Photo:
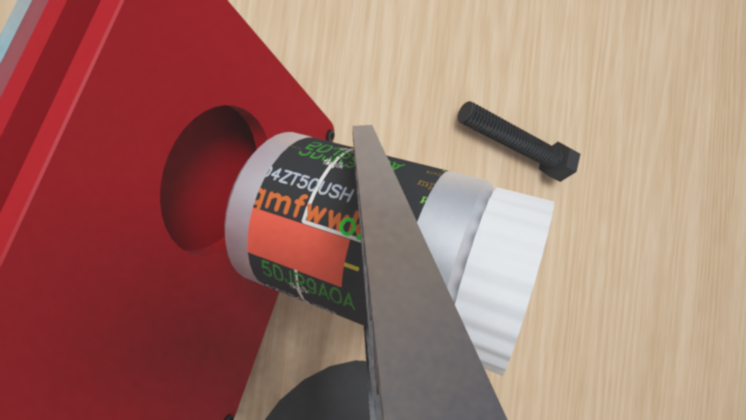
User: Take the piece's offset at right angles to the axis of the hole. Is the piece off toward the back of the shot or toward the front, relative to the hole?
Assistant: Toward the back

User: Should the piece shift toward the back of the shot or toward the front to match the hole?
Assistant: Toward the front

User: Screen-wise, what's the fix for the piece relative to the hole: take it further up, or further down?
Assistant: Take it further up on the screen.
